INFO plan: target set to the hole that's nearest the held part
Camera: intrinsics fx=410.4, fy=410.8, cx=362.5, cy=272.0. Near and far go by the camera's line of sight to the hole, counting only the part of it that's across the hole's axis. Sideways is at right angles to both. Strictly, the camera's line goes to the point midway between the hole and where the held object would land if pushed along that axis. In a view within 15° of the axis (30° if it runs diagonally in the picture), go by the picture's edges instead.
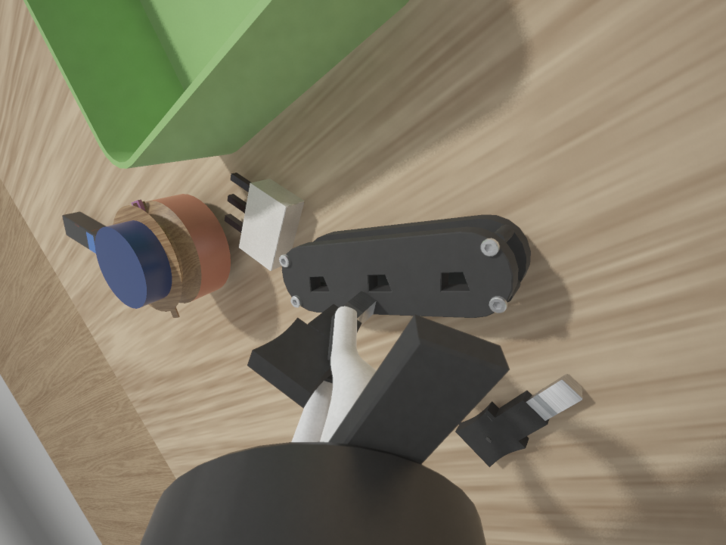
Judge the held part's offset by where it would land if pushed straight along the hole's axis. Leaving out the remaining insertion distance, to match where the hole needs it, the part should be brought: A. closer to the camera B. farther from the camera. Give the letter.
A

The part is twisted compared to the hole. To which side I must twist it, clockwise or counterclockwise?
Counterclockwise

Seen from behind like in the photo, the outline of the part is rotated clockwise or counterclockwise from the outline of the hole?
clockwise

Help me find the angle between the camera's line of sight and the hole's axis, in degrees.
38

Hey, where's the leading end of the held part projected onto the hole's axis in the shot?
(377, 284)

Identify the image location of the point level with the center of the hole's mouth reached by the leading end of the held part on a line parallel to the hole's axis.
(367, 300)

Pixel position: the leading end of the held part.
(366, 301)

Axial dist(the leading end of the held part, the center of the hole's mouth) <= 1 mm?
Yes

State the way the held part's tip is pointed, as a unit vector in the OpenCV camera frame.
[0.44, -0.32, 0.84]

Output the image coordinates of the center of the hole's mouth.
(378, 283)

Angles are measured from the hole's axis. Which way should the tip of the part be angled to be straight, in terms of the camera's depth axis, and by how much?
Toward the camera, 6°
